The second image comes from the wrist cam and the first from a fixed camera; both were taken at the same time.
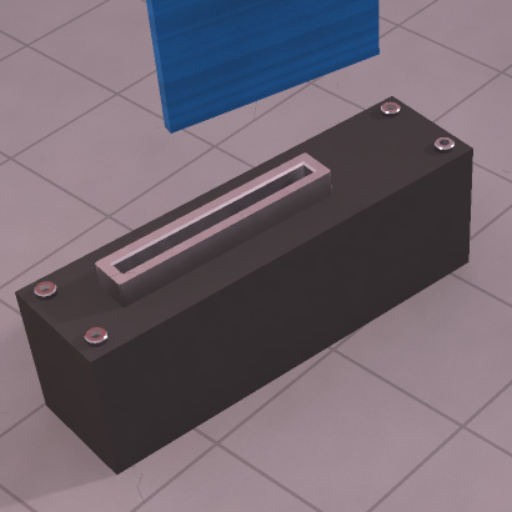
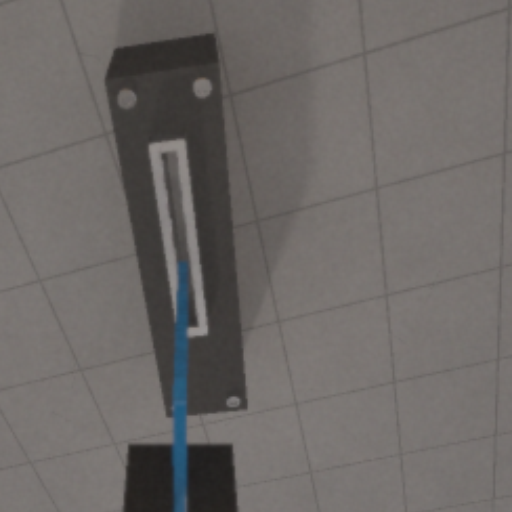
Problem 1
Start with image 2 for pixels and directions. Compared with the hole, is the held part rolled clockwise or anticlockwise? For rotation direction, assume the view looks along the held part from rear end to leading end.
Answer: Clockwise
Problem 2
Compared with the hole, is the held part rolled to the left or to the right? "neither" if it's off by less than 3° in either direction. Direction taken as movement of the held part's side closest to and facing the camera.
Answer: Right
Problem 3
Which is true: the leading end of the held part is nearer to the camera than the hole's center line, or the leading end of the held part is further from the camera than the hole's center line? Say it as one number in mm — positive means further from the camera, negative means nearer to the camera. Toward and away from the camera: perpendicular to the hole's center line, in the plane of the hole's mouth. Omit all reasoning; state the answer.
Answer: +20
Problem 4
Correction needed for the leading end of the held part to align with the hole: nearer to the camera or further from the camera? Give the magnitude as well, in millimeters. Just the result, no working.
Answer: Nearer, 20 mm
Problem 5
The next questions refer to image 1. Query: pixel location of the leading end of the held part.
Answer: (275, 90)
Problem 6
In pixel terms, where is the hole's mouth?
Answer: (216, 215)
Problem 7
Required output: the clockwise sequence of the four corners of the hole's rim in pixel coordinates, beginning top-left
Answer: (112, 263), (303, 163), (313, 170), (122, 272)
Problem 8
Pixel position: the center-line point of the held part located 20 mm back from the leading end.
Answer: (269, 15)
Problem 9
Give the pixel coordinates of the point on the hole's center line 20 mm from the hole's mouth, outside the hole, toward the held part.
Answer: (207, 148)
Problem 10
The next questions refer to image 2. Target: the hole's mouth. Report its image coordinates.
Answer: (181, 248)
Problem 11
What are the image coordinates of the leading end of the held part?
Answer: (182, 348)
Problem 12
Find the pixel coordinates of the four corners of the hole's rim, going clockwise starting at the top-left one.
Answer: (161, 154), (175, 152), (198, 327), (186, 328)
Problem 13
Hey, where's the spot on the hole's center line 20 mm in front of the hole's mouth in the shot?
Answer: (180, 277)
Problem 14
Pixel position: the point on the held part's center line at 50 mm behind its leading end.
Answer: (180, 453)
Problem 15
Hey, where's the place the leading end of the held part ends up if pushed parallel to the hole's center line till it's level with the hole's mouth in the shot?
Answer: (182, 303)
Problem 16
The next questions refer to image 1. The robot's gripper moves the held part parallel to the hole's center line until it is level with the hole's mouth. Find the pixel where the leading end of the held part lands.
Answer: (283, 186)
